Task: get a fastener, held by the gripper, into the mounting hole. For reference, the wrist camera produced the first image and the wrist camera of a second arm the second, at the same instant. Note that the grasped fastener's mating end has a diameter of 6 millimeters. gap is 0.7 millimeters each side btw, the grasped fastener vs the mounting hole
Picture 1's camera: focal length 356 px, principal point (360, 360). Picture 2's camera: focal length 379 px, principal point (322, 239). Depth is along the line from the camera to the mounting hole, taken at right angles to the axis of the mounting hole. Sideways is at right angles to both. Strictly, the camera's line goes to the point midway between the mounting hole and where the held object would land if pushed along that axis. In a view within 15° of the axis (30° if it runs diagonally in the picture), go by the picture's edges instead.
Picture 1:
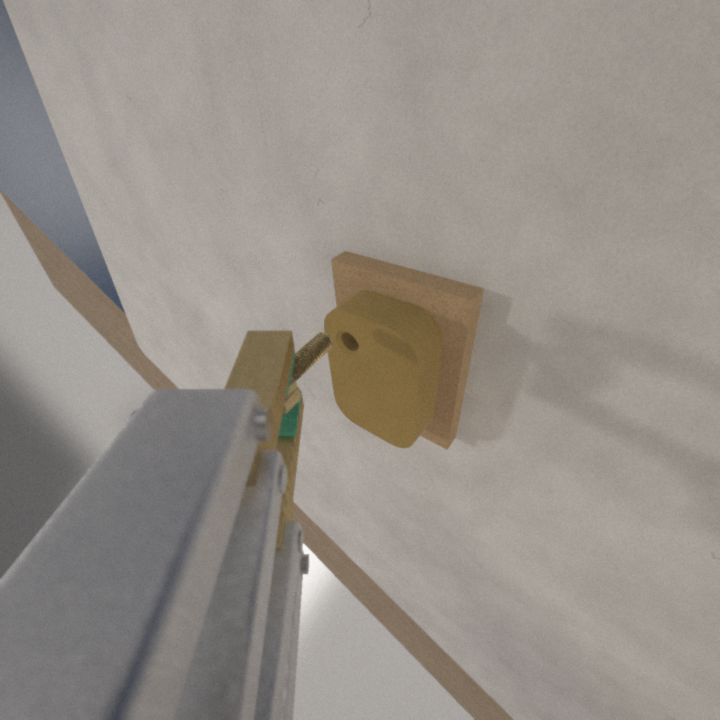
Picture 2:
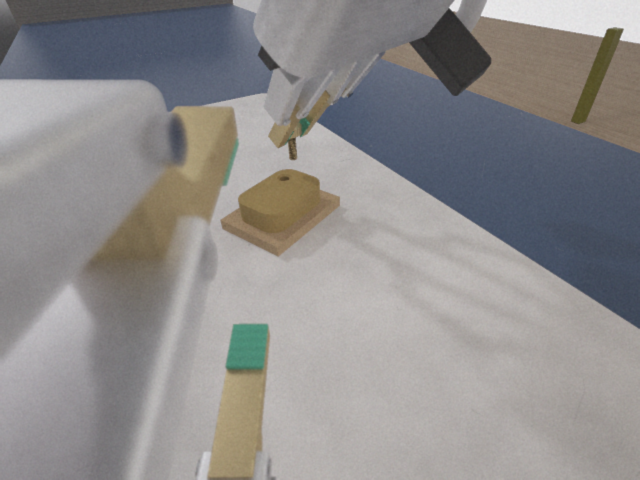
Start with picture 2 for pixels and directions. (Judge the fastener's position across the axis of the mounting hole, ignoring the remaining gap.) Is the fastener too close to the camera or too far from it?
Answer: Too far
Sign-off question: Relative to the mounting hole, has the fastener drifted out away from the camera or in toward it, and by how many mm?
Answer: Out away from the camera, 6 mm
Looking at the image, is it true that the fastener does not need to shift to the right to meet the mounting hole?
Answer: Yes
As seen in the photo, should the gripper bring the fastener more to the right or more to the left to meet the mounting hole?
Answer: It should bring it more to the left.
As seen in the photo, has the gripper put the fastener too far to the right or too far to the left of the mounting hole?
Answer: It has put it too far to the right.
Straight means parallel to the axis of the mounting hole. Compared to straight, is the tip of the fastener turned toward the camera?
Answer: No
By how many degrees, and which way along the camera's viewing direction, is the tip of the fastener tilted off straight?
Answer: 3.6° away from the camera
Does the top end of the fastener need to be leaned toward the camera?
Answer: No
